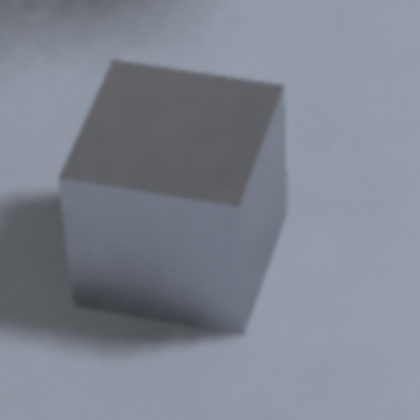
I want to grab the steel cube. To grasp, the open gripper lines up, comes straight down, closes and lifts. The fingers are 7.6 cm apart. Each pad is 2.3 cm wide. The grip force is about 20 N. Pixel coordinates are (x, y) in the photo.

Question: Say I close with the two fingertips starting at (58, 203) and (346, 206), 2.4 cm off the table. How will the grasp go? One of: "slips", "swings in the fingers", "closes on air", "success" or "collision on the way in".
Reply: success
